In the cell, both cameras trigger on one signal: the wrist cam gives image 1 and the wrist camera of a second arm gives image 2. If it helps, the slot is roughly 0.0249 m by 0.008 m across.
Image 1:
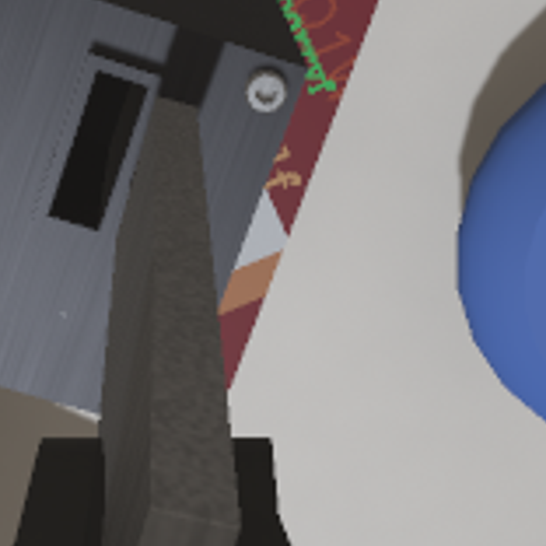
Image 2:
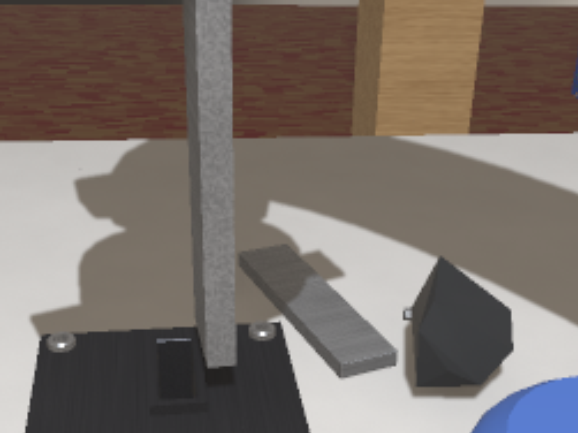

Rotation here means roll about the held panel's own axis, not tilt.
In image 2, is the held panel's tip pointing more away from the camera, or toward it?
away

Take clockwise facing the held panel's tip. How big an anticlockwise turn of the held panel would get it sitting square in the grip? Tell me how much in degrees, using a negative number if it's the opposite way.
-16
